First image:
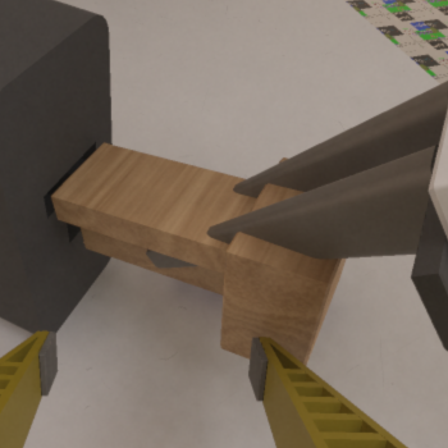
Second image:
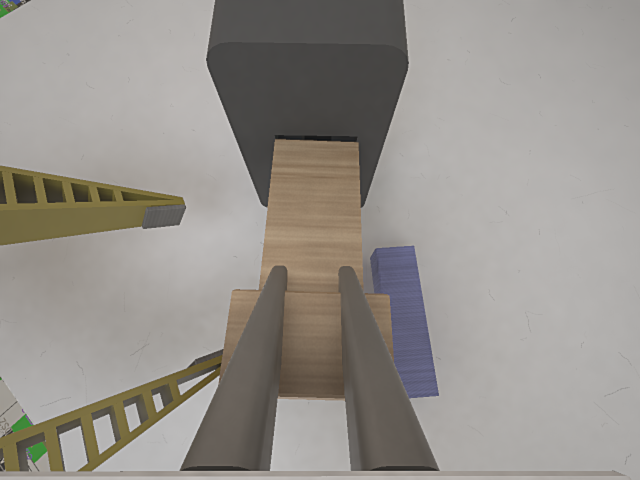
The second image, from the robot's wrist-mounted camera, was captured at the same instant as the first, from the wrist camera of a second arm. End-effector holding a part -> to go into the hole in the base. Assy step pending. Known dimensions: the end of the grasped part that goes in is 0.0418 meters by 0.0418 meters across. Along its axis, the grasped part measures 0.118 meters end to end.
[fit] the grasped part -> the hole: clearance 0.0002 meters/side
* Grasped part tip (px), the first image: [85, 204]
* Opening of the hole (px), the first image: [75, 202]
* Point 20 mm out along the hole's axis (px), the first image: [111, 217]
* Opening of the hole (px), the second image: [316, 158]
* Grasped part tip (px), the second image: [316, 165]
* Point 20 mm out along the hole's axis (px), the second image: [315, 190]
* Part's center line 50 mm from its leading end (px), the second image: [313, 246]
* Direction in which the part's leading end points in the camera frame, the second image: [0.02, -0.90, 0.44]
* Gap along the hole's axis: 5.6 mm
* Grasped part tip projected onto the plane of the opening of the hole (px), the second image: [316, 156]
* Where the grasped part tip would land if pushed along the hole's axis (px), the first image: [74, 200]
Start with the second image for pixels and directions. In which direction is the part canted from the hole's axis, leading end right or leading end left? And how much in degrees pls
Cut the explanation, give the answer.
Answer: Right, 1°
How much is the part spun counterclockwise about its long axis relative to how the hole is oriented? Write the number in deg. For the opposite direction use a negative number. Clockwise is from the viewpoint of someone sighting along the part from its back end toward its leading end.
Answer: -1
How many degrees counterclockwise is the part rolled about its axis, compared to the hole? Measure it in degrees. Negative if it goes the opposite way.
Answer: -1
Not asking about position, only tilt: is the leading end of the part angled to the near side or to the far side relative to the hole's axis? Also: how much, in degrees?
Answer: Far side, 8°
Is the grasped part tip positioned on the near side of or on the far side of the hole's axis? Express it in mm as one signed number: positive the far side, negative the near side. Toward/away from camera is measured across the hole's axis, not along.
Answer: -1.3
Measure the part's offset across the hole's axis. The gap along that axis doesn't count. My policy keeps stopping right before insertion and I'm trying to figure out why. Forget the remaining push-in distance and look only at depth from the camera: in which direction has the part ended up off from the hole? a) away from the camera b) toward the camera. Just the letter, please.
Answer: b
